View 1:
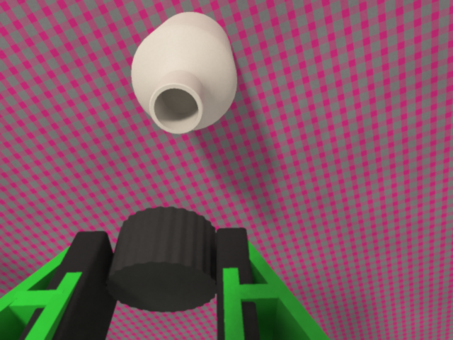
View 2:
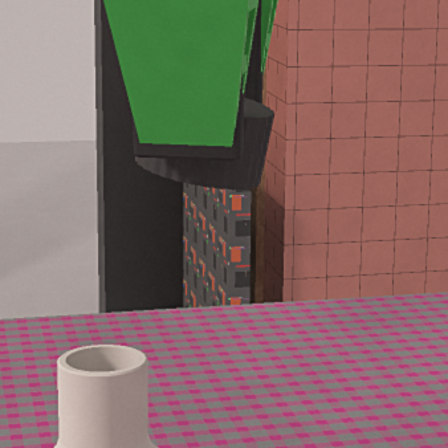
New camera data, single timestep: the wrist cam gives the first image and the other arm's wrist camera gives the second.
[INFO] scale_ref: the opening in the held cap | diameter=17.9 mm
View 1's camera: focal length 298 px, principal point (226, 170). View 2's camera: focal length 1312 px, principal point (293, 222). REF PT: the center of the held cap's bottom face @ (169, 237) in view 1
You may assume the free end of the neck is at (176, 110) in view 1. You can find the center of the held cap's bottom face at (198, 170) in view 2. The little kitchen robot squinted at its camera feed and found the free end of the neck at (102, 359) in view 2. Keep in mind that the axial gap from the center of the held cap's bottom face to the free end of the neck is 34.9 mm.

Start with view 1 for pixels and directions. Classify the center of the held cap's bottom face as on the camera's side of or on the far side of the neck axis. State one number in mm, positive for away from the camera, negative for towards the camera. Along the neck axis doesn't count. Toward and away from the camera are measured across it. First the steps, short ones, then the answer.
View 1: leading end at (169, 237), neck at (176, 110)
View 2: leading end at (198, 170), neck at (102, 359)
Let g be the gap along the axis, d the offset away from view 1's camera, and s the offset to the right in view 1
s ≈ 5.5 mm
In view 1 it looks 27.8 mm out along the axis: 0.38 g + 0.92 d - 0.07 s = 27.8
In view 2 it looks 31.7 mm out along the axis: 0.94 g - 0.17 d + 0.3 s = 31.7
Solving: g = 34.9 mm, d = 16.2 mm
Answer: 16.2
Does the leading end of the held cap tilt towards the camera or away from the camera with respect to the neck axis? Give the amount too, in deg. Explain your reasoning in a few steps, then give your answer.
If it were straight, the held cap would be seen about 46° from end-on
It's seen about 56° from end-on
Its tail end leans 56 - 46 = 10° away from the camera, so its leading end points towards the camera
Answer: towards, 10 deg
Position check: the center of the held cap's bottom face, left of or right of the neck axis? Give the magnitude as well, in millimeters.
right, 5.5 mm
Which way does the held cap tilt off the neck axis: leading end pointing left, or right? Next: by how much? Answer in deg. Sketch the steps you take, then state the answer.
Leading end at (169, 237)
10 mm back along its center line: (164, 278)
If it were straight, that would be at (163, 273)
The difference has a component of 2.7 px right
At about 4.99 px/mm, that's 2.7 / 4.99 = 0.5 mm
Its tail end leans asin(0.5 / 10) = 3° that way, so its leading end points left
Answer: left, 3 deg
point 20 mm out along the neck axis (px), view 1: (167, 140)
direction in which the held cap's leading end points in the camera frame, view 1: [-0.03, -0.68, 0.73]
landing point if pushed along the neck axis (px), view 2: (197, 362)
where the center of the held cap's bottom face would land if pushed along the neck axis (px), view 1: (183, 159)
